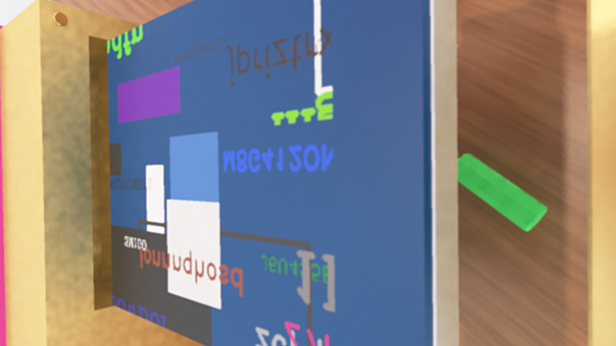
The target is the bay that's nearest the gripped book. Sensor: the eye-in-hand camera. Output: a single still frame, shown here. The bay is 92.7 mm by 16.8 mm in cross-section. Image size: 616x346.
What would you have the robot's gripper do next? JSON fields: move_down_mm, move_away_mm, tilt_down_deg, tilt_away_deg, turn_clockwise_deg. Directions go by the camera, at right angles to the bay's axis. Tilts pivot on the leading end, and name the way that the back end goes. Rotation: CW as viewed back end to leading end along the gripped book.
{"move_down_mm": 0.0, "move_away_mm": 0.0, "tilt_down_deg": 0, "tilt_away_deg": 0, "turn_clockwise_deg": 0}
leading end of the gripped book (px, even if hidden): (125, 173)
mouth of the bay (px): (117, 173)
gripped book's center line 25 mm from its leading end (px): (163, 172)
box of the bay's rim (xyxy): [88, 35, 143, 311]
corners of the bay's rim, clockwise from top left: (88, 35), (138, 46), (143, 298), (94, 311)
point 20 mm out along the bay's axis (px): (145, 173)
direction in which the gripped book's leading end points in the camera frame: [-0.78, 0.00, 0.62]
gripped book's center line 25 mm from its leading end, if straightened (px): (163, 172)
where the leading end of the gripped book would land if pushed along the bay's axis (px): (117, 173)
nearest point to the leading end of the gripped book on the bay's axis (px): (125, 173)
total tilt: 0 degrees
